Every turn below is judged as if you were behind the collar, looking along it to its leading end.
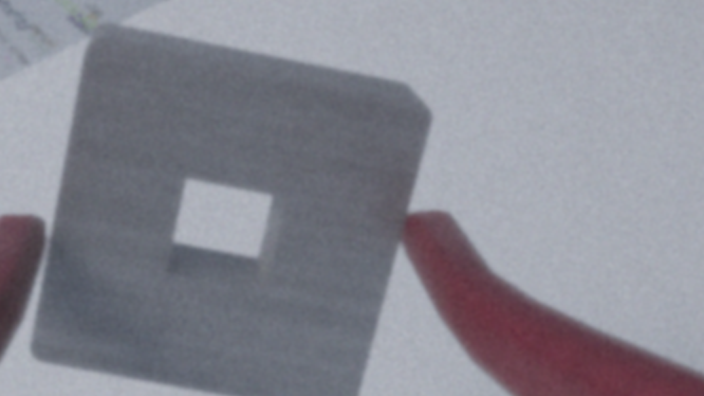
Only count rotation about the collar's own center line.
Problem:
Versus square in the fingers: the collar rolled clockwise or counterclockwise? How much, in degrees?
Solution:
12° clockwise

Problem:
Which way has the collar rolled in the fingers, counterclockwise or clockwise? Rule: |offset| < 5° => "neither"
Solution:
clockwise
